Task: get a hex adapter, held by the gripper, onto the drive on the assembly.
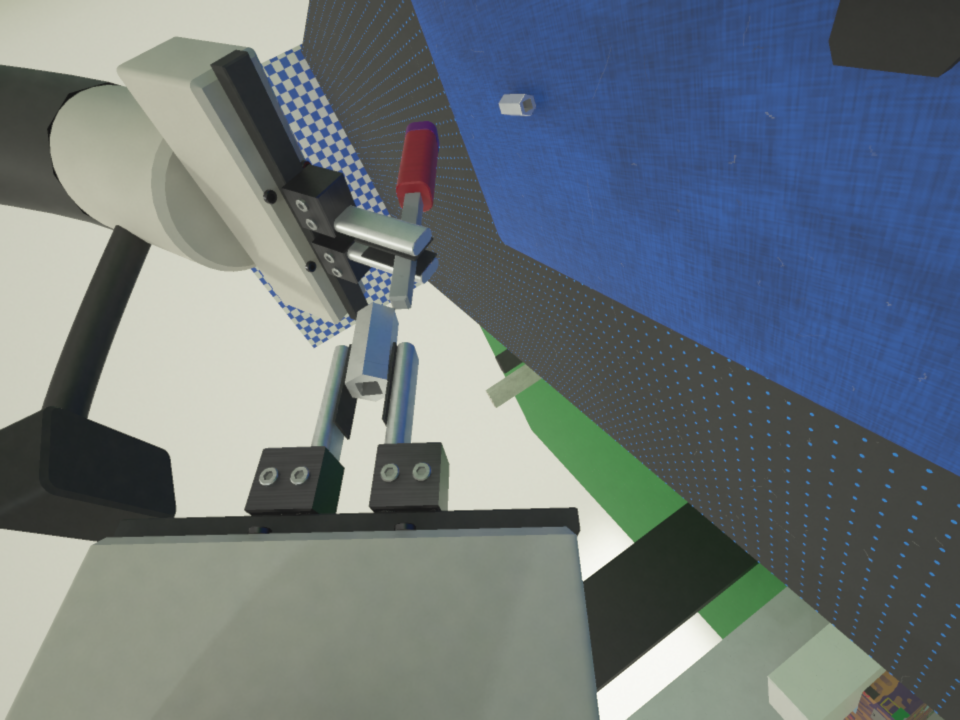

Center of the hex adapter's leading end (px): [378, 316]
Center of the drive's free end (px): [399, 305]
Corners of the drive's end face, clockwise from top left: [390, 300], [405, 299], [409, 309], [394, 310]
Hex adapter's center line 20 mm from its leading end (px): [372, 362]
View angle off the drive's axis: 49°
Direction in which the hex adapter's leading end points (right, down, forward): [-0.06, -0.78, 0.62]
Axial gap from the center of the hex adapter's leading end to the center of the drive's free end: 1 mm
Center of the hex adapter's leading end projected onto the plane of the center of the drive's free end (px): [379, 315]
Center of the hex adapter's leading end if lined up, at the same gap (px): [399, 306]
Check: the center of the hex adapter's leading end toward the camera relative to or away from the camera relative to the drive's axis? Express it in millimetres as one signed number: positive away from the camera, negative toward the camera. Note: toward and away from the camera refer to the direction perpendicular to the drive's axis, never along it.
7
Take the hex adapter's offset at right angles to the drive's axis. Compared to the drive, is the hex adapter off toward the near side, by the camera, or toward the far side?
Toward the far side, 7 mm.
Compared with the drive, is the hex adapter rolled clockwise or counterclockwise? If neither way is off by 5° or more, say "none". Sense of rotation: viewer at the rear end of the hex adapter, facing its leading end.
none
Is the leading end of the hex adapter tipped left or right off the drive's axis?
Left
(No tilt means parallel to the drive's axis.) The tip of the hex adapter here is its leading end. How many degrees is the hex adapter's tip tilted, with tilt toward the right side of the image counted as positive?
-2°
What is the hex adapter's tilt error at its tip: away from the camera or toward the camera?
The tip is off by 6° away from the camera.
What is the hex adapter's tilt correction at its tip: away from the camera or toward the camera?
The tip needs 6° toward the camera.
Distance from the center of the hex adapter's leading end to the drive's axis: 9 mm
